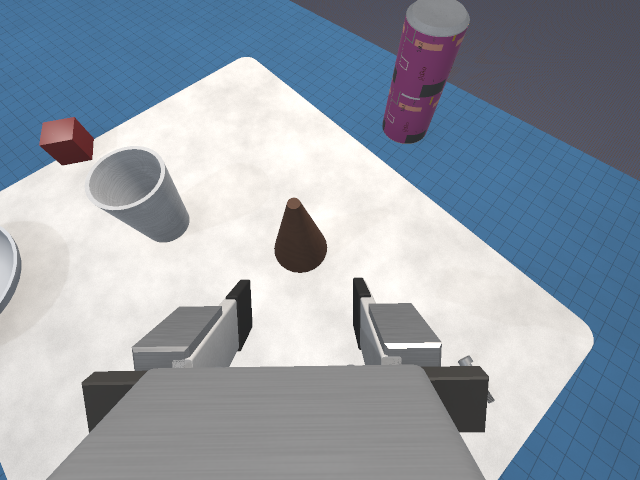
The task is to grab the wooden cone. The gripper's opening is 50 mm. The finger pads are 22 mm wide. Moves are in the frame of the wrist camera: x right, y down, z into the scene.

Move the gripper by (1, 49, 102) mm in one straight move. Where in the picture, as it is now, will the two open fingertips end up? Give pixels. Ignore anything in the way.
(279, 339) and (341, 338)

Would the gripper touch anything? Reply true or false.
false
